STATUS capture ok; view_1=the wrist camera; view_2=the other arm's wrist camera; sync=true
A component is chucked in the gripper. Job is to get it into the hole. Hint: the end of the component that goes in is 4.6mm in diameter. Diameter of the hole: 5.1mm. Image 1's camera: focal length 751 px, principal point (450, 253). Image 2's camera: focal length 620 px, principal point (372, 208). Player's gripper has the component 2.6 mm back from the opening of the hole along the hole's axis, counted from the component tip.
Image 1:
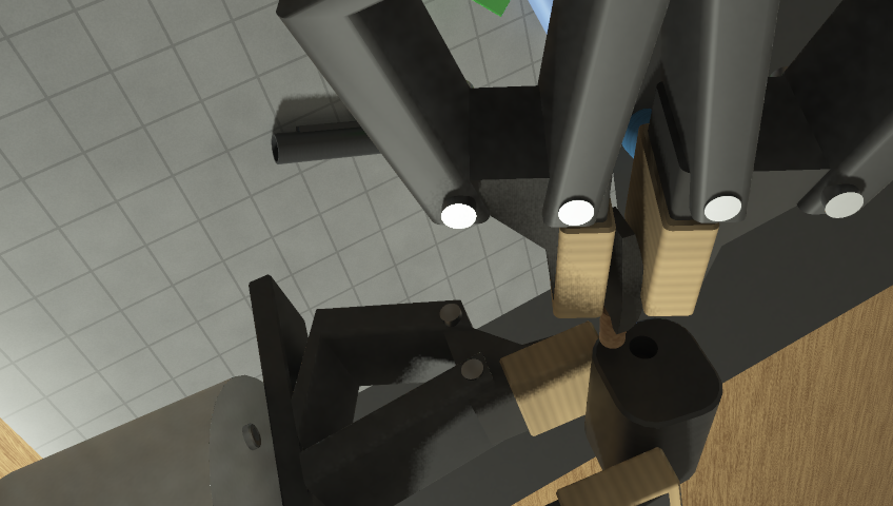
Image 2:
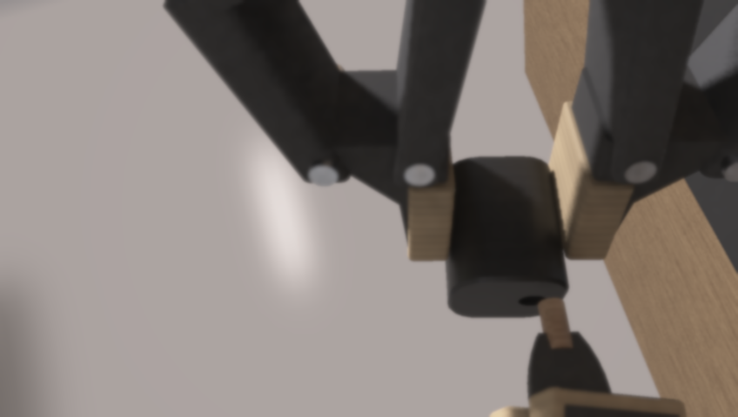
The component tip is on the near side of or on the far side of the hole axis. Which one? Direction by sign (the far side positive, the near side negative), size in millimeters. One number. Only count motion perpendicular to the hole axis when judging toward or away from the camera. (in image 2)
-4.8
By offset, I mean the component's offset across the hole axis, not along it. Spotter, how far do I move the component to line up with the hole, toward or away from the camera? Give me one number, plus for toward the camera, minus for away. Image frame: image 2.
-4.8 mm
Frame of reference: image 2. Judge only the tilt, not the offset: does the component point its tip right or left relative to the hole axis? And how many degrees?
left, 2.7°
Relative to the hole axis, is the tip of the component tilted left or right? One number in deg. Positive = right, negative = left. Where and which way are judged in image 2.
-2.7
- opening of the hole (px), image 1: (643, 347)
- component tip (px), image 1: (612, 338)
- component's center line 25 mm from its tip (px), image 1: (617, 239)
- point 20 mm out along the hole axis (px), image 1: (657, 274)
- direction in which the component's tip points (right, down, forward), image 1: [0.12, 0.70, 0.71]
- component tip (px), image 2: (550, 303)
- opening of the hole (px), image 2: (532, 300)
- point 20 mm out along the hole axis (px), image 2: (546, 410)
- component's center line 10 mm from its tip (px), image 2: (561, 357)
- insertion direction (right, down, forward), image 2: [0.01, -0.86, 0.50]
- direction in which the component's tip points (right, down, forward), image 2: [-0.03, -0.85, 0.53]
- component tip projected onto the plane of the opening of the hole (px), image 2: (548, 289)
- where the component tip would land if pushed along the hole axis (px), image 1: (610, 347)
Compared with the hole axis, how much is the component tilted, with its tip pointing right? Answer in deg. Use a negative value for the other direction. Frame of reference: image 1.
2.8
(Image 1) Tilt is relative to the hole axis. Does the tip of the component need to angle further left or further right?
Further left
